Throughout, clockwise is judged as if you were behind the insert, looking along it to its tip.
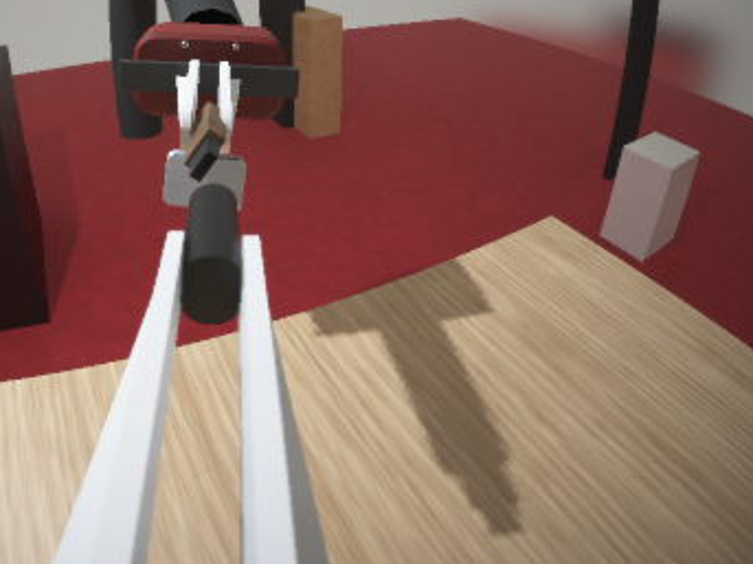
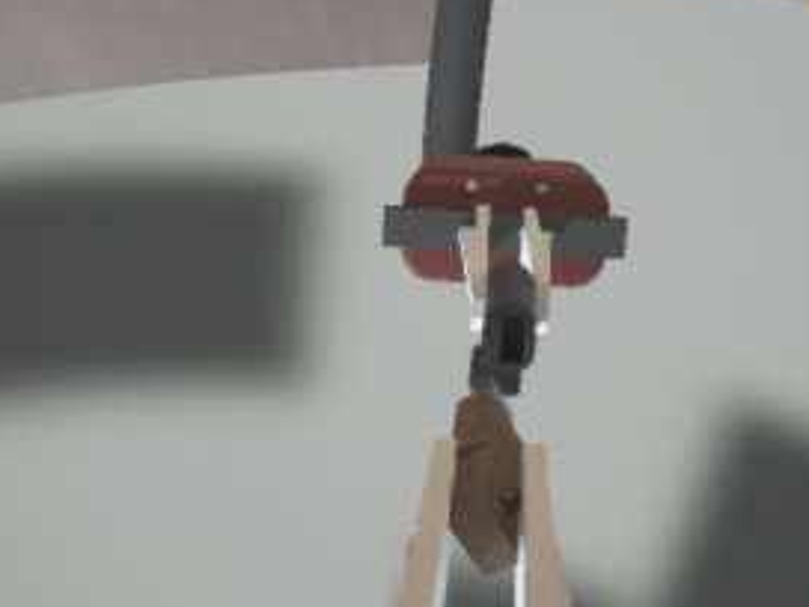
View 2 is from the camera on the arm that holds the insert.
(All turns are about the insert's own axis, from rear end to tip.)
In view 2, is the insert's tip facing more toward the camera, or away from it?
Away

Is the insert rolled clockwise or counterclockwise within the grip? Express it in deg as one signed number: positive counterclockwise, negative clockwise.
+31

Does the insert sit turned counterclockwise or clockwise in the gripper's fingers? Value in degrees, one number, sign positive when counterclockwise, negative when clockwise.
+31
